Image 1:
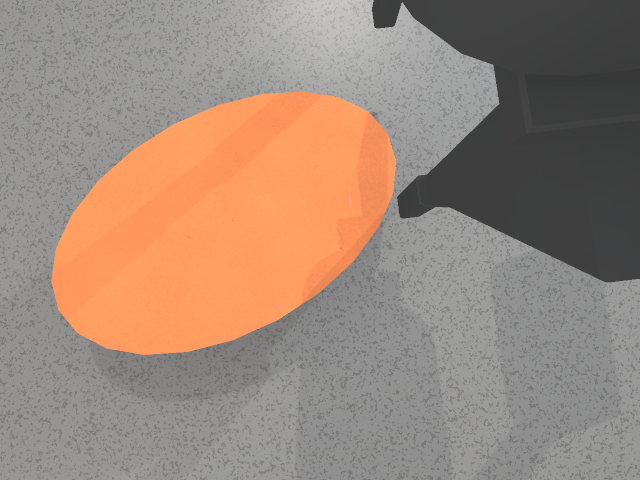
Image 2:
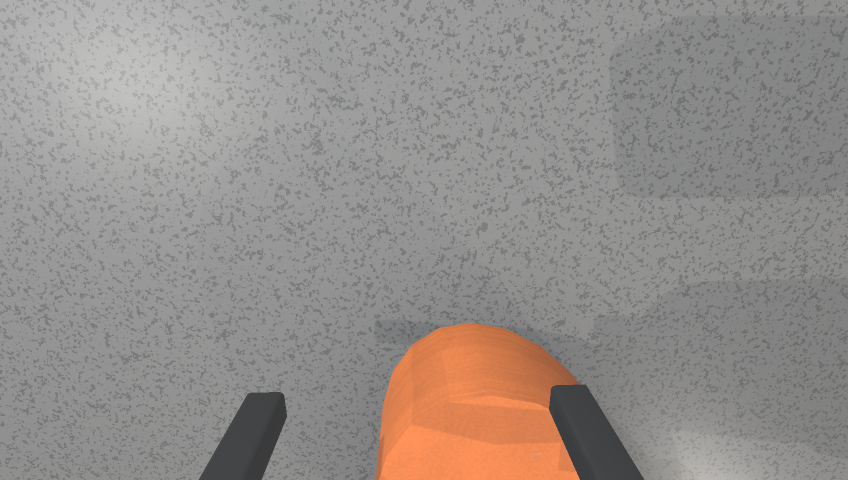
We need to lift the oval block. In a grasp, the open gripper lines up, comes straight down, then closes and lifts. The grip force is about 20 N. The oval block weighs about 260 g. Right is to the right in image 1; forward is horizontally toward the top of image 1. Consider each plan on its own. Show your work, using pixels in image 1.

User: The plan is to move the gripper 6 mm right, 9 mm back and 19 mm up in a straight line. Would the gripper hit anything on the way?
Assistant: Path of the gripper's tip: [396, 110] to [425, 115]
Height above the table: 39 mm to 58 mm
Nothing is in the way.
Answer: No

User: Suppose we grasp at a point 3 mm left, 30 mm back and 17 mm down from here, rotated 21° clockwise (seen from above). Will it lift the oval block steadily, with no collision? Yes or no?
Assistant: Open fingertips: [363, 276] and [401, 126]
Their height above the table: 22 mm
Way in: clear.
The fingers overlap it by 13 mm from their tips.
They only catch its edge, so the first finger pushes it aside.
Answer: No
